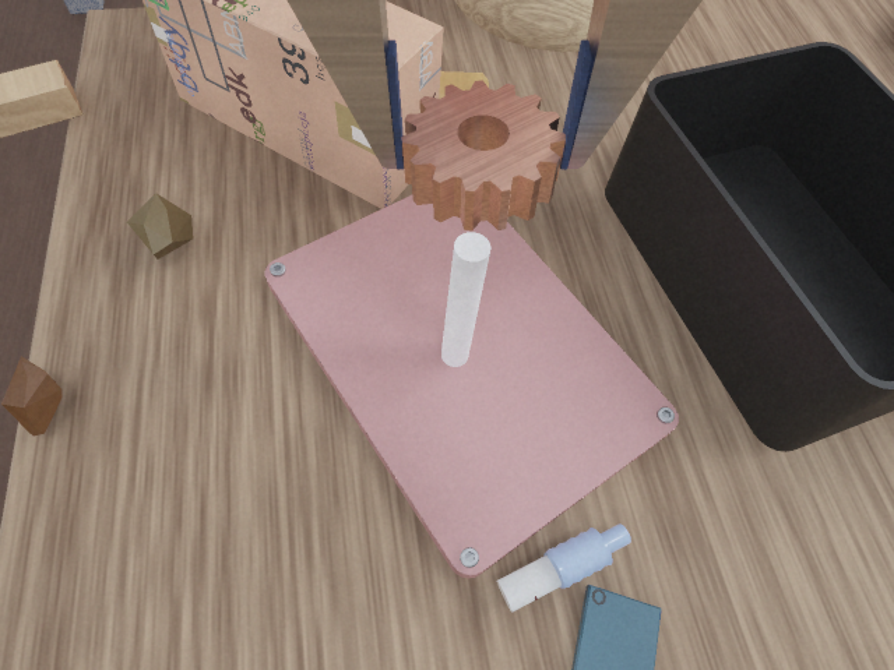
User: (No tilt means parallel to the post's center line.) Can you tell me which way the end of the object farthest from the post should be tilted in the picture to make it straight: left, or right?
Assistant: Right
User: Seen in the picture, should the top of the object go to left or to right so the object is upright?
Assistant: right
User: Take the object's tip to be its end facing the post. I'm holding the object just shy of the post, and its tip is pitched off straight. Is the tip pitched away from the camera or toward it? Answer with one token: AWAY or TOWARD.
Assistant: TOWARD
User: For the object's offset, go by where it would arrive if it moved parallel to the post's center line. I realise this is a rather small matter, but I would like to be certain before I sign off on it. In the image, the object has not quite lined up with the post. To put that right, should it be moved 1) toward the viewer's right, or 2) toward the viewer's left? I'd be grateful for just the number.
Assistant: 1
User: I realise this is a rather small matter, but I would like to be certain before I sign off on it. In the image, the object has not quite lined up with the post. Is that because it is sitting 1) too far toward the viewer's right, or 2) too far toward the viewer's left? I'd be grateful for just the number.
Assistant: 2
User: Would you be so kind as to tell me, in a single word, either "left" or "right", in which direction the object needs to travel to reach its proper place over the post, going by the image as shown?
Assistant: right
